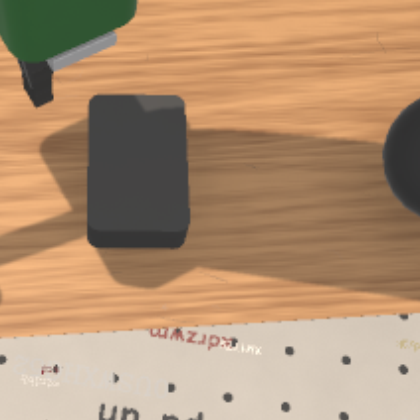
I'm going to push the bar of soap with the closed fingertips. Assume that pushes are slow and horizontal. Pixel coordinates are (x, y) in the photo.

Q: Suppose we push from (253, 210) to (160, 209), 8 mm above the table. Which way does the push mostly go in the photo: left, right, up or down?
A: left

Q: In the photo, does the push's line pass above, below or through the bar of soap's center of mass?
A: Below it

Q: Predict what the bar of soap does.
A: It slides, and turns clockwise by about 20° (seen from above).
